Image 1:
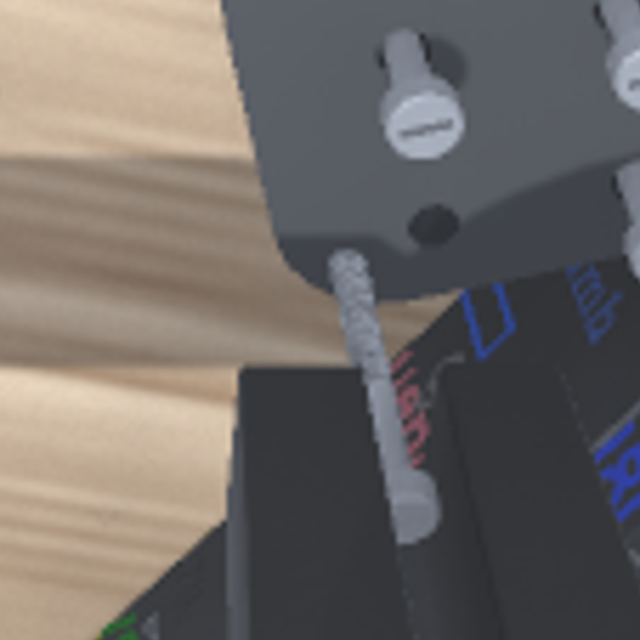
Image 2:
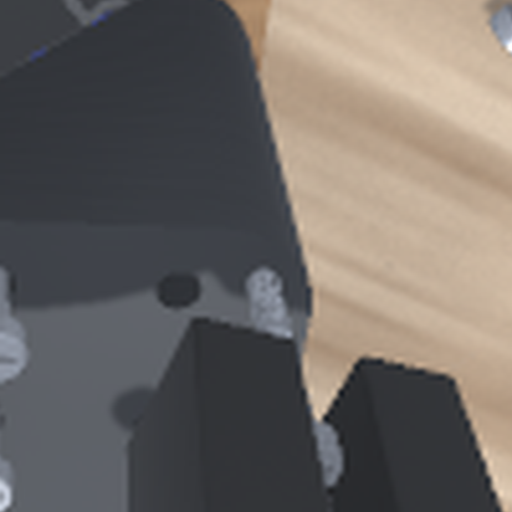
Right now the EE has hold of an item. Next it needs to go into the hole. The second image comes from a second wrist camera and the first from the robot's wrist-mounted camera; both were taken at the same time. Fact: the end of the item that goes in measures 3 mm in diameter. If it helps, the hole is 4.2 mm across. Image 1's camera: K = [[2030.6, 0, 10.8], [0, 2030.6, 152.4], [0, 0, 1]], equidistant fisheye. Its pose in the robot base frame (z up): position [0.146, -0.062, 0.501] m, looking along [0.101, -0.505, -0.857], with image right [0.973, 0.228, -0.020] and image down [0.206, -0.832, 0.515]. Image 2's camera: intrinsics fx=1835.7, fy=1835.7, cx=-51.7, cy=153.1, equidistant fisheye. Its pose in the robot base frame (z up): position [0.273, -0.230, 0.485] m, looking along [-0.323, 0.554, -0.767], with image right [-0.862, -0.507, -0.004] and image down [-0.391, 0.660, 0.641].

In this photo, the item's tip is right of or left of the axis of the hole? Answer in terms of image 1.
left
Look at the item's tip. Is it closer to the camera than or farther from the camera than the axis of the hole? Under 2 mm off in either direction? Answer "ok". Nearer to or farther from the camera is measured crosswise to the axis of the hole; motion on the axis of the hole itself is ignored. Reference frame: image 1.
ok
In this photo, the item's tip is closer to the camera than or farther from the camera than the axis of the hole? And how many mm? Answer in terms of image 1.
1.3 mm farther
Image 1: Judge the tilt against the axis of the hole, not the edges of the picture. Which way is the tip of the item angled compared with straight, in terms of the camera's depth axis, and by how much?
Toward the camera, 6°
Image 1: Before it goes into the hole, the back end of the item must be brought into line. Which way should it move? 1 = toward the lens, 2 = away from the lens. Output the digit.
1
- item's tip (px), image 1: (347, 262)
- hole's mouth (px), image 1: (433, 226)
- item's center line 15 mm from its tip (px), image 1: (377, 399)
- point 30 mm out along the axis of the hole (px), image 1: (502, 488)
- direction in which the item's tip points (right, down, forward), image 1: [-0.04, -0.66, 0.75]
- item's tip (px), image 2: (262, 281)
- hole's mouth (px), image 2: (178, 291)
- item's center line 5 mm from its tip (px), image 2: (269, 312)
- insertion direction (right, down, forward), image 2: [0.00, -0.58, 0.82]
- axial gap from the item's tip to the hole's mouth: 0.3 mm
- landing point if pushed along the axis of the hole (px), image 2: (261, 279)
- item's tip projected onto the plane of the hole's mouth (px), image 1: (346, 260)
